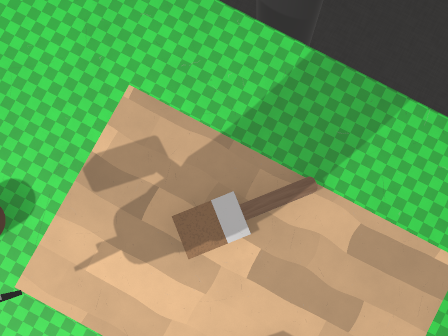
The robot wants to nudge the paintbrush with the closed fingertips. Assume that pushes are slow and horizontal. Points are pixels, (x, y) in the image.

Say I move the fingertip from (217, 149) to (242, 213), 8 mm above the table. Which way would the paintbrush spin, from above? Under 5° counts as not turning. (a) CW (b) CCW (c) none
a
